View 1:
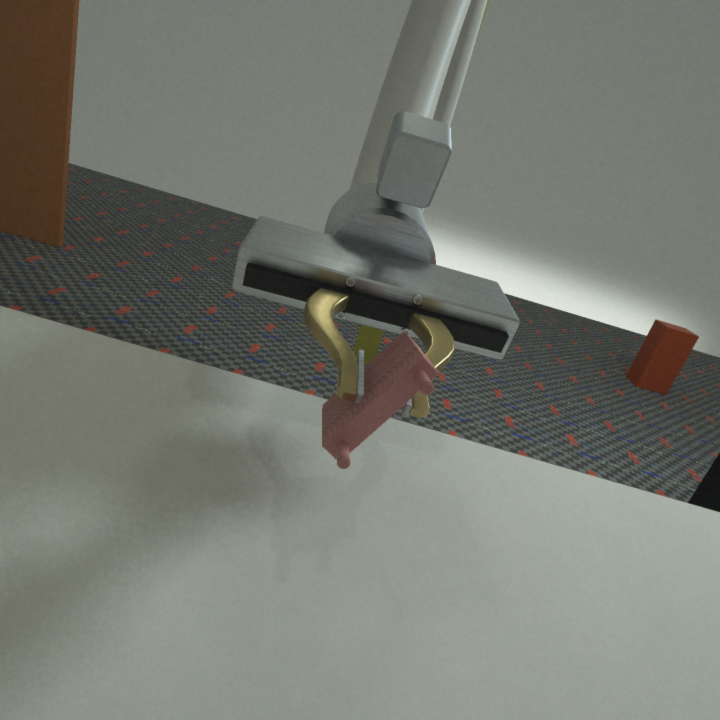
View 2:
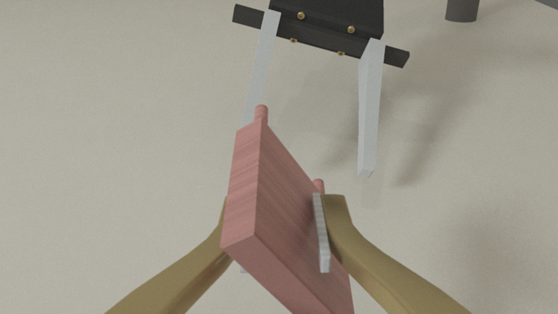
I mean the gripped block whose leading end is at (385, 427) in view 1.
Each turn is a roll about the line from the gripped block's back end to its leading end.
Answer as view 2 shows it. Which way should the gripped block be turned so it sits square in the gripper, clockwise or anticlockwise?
clockwise

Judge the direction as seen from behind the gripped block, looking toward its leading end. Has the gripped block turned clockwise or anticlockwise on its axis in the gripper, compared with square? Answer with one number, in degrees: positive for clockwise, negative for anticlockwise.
-32

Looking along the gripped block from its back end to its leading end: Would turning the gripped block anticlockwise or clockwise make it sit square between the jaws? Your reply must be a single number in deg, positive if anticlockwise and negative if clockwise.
-32

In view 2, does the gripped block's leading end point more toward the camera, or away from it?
away
